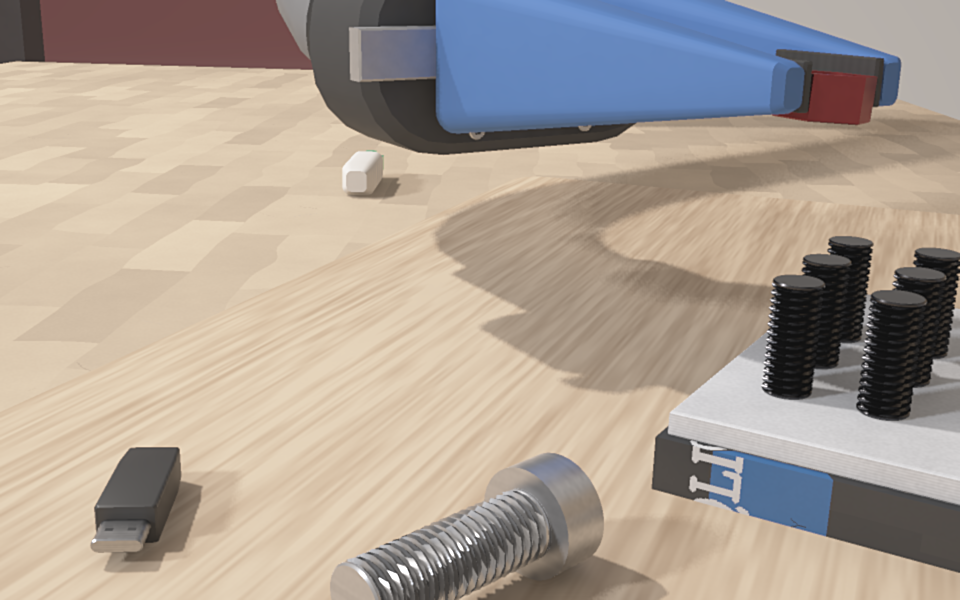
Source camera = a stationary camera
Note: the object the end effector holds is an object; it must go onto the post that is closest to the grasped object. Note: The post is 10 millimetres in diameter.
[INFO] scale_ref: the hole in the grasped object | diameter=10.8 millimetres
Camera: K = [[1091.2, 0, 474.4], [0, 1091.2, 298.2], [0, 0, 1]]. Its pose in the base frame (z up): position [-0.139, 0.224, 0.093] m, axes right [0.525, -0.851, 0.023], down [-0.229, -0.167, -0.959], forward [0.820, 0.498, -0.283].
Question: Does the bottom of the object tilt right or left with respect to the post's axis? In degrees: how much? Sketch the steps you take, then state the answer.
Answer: Bottom at (820, 119)
10 mm back along its center line: (828, 64)
If it were straight, that would be at (826, 64)
The difference has a component of 2.0 px right
At about 5.68 px/mm, that's 2.0 / 5.68 = 0.4 mm
Its top leans asin(0.4 / 10) = 2° that way, so its bottom points left
So: 2° left
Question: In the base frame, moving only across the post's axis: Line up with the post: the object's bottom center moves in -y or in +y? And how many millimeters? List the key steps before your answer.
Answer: Move right ≈ -0.7 mm, along [0.24, -0.97, 0.00]
Move away from the camera ≈ -4.2 mm, along [0.97, 0.24, 0.00]
y: -0.7 × -0.97 + -4.2 × 0.24 = -0.3 mm
So: 0.3 mm -y
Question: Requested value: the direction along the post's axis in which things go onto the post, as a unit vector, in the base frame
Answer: [0.00, 0.00, -1.00]
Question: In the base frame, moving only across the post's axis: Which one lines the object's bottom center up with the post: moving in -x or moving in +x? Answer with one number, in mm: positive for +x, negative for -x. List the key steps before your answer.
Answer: Move right ≈ -0.7 mm, along [0.24, -0.97, 0.00]
Move away from the camera ≈ -4.2 mm, along [0.97, 0.24, 0.00]
x: -0.7 × 0.24 + -4.2 × 0.97 = -4.2 mm
So: -4.2
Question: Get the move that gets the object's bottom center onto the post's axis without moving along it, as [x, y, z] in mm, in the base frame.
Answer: [-4.2, -0.4, 0.0]
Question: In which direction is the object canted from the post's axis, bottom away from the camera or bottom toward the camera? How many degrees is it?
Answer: 2° toward
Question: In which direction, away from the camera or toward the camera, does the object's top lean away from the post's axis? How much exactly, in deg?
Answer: 2° away
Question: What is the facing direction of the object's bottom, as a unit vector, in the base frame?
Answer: [-0.04, 0.03, -1.00]
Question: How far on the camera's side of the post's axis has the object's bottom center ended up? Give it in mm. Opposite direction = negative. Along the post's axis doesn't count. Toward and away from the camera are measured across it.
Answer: -4.2
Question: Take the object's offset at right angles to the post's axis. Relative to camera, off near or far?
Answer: Far
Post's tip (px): (798, 280)
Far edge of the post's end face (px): (799, 274)
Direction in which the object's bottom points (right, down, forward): [-0.07, 0.96, 0.26]
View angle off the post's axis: 76°
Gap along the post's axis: 30.3 mm
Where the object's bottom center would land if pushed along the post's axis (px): (803, 275)
